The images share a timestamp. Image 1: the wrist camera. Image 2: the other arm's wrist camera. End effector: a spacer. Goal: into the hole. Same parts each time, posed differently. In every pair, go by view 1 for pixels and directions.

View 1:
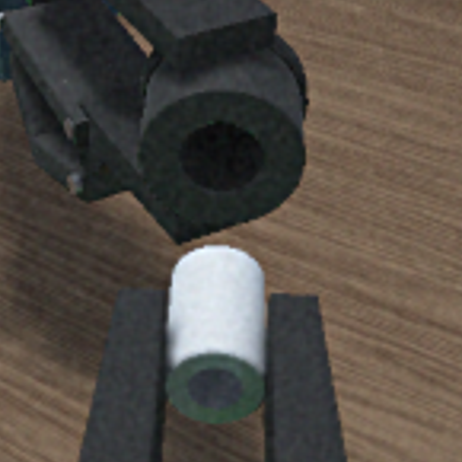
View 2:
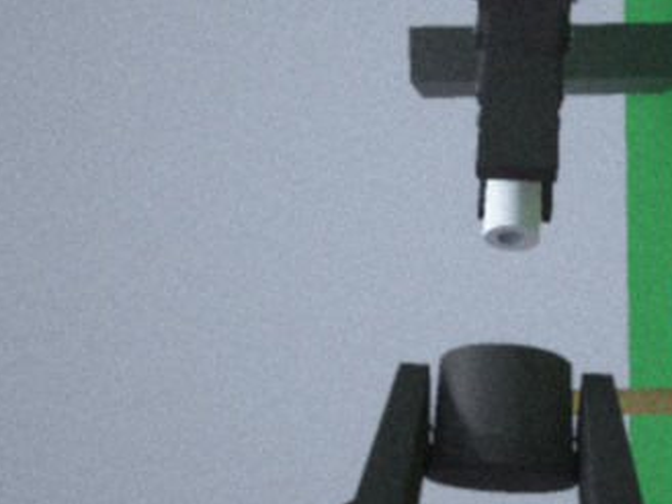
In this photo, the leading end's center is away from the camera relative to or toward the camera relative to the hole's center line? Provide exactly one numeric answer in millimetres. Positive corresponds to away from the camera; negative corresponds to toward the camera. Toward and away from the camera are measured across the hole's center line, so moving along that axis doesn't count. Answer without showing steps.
0.0
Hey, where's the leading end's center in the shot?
[218, 282]

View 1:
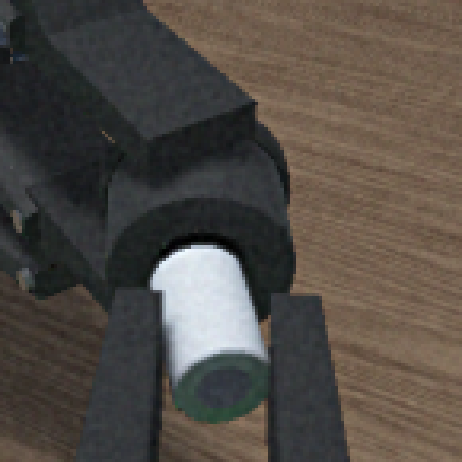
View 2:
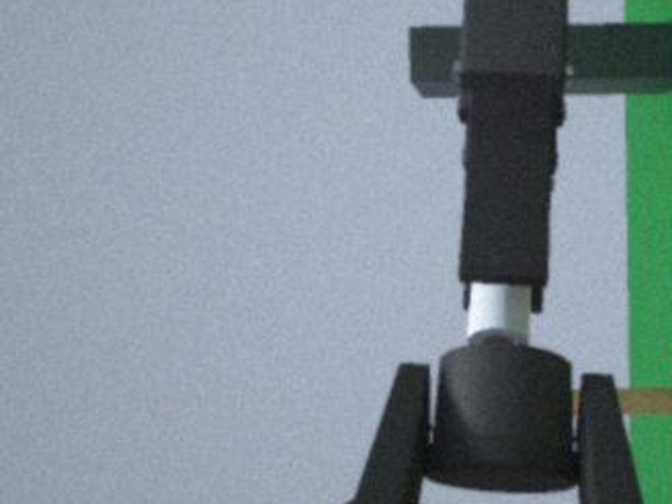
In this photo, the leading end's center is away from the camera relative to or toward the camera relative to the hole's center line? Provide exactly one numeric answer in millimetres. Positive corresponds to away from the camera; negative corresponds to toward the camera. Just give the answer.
-2.0
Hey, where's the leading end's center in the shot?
[196, 283]

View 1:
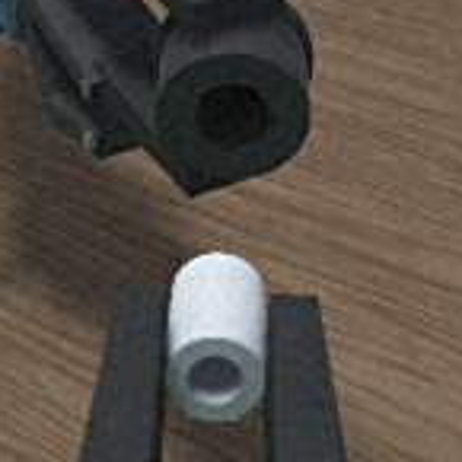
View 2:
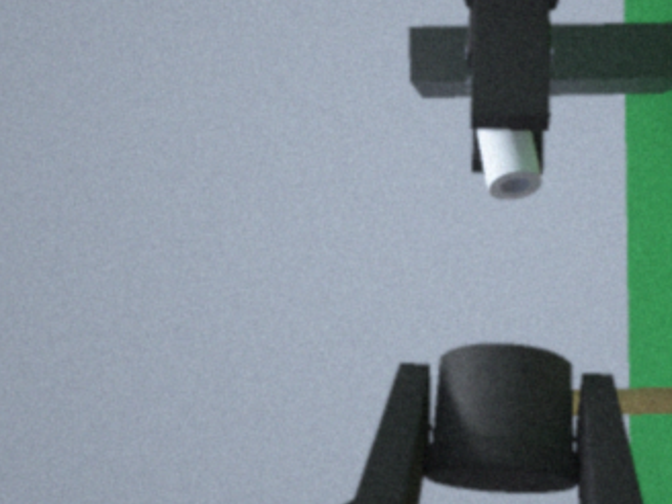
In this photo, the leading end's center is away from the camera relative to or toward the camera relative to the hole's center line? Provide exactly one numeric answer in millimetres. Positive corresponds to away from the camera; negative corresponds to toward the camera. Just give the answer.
+0.2
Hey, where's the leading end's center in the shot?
[218, 294]

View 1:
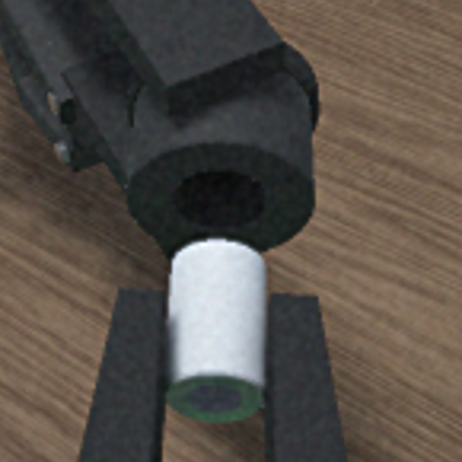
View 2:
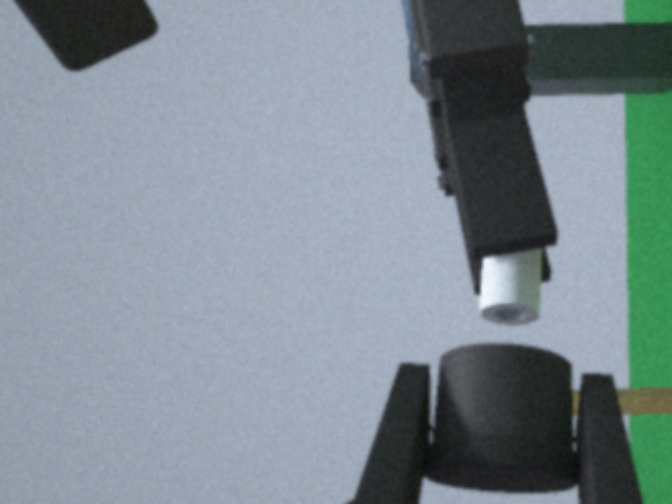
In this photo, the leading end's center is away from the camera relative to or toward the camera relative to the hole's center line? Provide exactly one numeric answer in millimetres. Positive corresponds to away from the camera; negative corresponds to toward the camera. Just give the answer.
+0.4
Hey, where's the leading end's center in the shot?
[218, 268]

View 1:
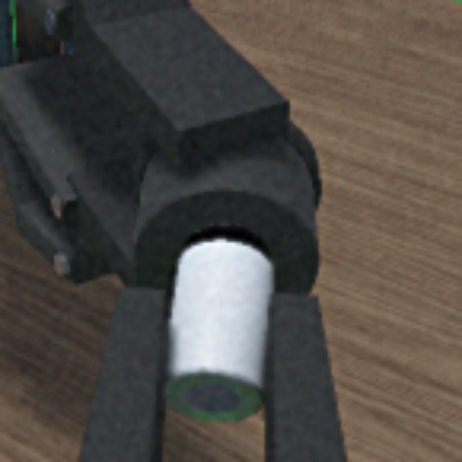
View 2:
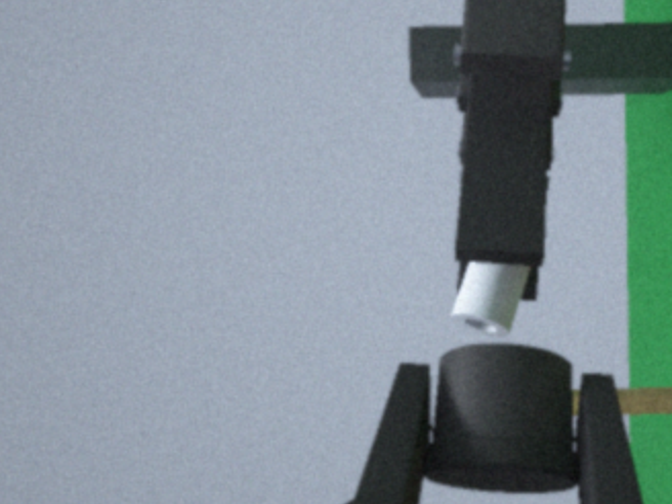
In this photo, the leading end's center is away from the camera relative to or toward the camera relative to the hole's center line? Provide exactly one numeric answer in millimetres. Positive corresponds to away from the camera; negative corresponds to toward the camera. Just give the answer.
-6.2
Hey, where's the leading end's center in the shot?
[225, 270]

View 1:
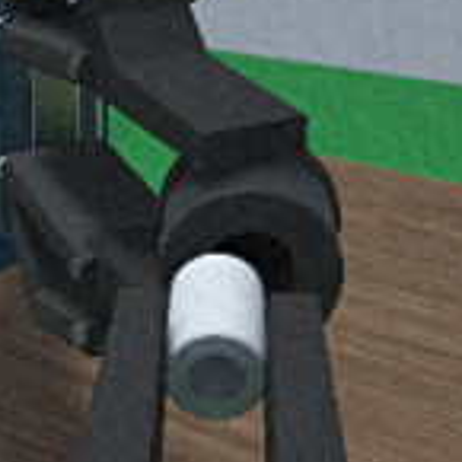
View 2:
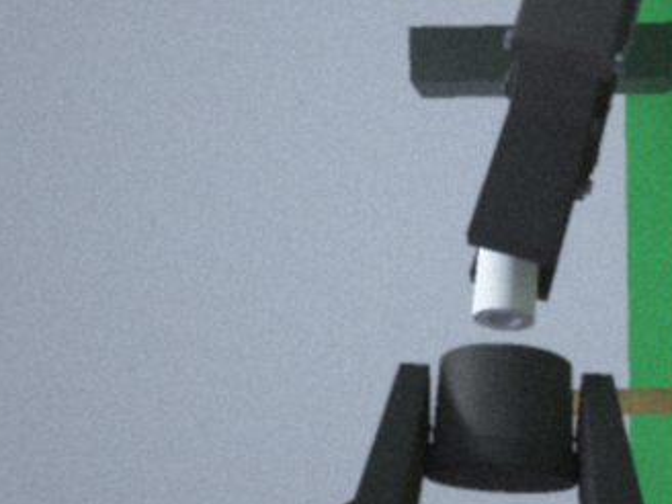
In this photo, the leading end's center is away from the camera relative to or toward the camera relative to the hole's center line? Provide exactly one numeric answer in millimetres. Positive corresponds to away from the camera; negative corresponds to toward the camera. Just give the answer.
-1.2
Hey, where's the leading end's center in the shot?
[217, 296]
